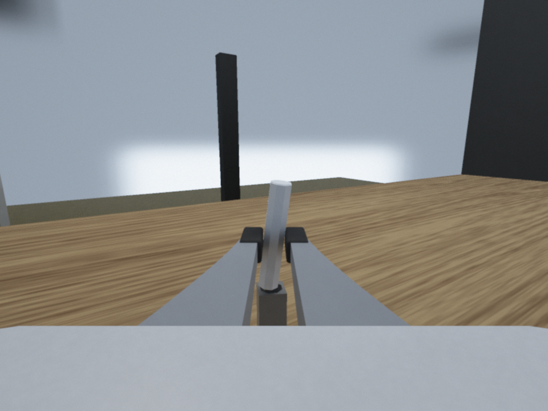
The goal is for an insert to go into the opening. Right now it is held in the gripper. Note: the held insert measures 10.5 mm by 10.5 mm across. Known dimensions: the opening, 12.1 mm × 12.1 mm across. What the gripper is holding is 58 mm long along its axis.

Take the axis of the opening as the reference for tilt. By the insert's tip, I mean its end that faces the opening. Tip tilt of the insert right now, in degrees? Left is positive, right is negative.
+7°
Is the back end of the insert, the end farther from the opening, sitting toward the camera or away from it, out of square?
Toward the camera
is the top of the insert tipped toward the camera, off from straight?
yes
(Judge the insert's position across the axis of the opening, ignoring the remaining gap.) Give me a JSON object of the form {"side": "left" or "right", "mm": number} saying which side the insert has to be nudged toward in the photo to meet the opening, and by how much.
{"side": "right", "mm": 1.7}
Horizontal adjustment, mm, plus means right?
1.7 mm
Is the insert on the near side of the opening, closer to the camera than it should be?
Yes
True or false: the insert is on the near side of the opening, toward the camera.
True
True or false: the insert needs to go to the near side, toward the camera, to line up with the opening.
False
